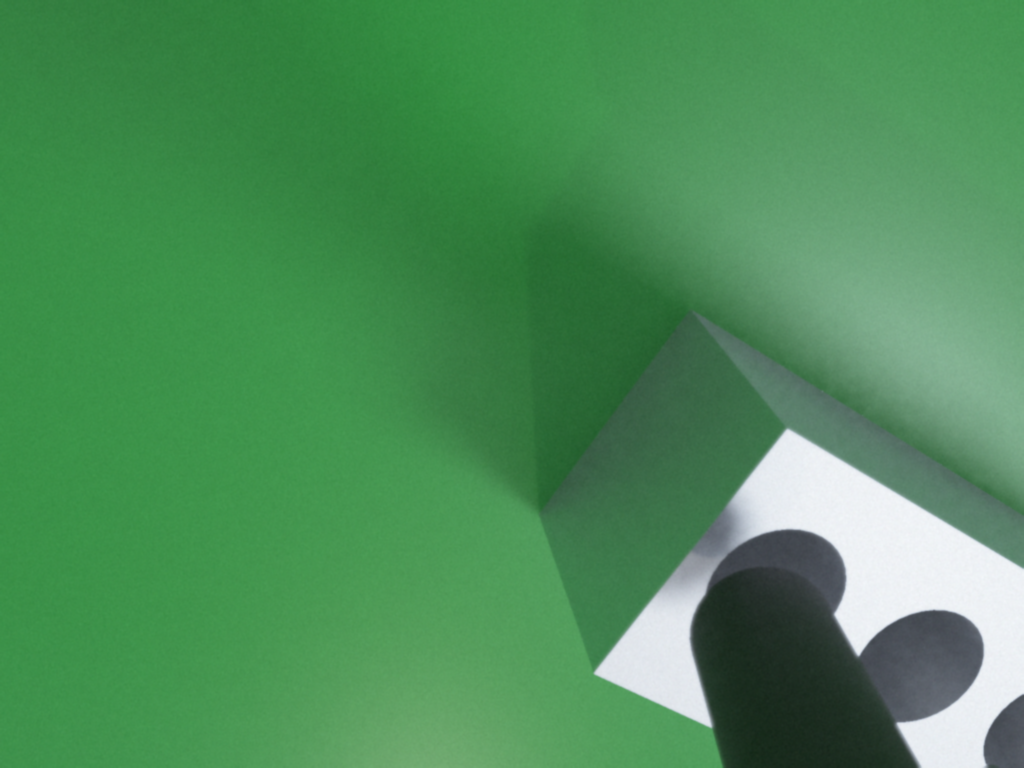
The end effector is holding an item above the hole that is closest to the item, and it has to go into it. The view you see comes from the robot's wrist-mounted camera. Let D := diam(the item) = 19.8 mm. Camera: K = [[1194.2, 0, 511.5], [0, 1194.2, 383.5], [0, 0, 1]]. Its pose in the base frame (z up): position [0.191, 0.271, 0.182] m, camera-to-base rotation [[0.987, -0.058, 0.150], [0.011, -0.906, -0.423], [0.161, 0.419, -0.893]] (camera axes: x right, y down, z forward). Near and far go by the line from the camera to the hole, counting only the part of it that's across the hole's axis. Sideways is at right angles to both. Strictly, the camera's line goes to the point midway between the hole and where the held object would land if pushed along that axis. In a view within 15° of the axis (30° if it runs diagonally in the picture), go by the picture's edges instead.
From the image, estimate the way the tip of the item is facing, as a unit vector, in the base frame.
[0.18, -0.20, -0.96]

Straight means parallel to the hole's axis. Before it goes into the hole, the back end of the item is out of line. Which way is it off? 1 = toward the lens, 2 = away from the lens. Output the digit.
1

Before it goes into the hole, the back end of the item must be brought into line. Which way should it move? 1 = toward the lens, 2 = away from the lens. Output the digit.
2

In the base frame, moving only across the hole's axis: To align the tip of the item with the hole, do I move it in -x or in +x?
+x

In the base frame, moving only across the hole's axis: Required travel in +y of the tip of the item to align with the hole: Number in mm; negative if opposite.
-1.5

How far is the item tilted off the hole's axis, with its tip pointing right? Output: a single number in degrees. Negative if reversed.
3

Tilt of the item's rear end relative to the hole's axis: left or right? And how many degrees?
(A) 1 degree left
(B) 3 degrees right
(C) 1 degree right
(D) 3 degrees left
D

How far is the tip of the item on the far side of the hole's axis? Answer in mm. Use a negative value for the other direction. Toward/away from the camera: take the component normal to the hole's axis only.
-4.5

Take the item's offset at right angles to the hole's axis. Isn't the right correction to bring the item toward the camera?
No
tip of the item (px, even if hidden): (759, 628)
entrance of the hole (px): (775, 592)
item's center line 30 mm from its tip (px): (806, 743)
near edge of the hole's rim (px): (745, 540)
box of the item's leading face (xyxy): [702, 574, 816, 680]
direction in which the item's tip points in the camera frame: [0.02, -0.24, 0.97]
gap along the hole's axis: 9.8 mm
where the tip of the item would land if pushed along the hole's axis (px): (735, 587)
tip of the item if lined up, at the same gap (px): (801, 633)
